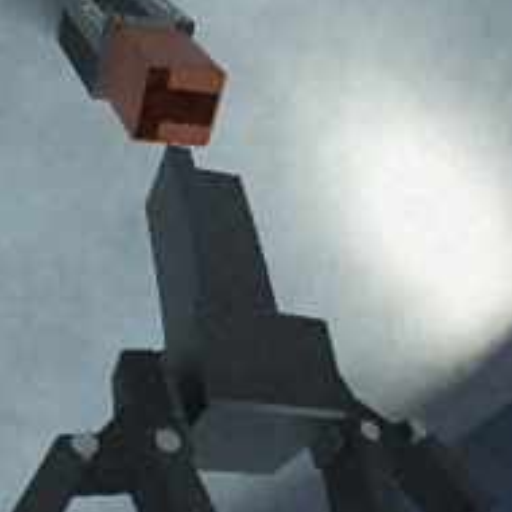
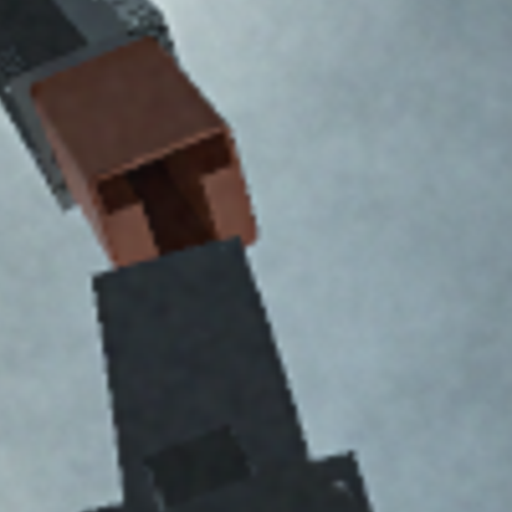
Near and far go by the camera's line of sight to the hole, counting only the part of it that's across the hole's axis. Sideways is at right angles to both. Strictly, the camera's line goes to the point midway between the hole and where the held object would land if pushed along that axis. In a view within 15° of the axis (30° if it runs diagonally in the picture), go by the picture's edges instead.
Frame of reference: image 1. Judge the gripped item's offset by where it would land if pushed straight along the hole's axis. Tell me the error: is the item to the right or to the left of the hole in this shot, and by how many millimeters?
To the left, 8.2 millimeters
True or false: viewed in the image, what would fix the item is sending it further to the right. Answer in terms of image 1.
True
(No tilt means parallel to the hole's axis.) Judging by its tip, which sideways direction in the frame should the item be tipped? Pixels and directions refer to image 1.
Left
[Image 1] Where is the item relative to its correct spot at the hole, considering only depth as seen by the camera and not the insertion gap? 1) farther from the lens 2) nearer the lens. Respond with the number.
1
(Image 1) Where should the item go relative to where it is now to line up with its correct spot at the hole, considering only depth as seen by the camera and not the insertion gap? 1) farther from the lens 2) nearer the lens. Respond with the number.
2
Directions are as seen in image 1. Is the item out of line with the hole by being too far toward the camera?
No
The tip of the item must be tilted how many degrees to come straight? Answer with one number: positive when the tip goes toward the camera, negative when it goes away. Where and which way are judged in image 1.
-3°
